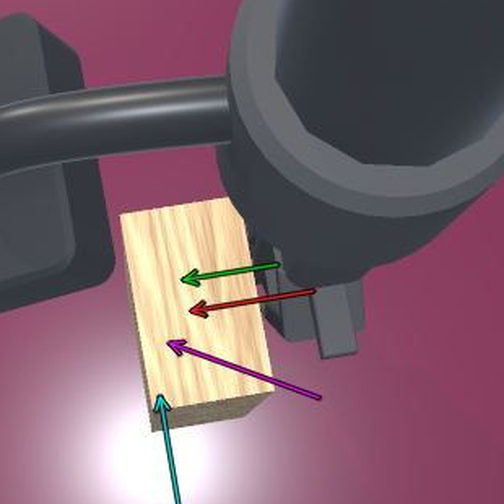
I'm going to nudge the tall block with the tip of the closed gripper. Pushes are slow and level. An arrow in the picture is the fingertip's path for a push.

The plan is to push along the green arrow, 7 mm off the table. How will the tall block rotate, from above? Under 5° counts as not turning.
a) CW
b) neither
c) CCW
c
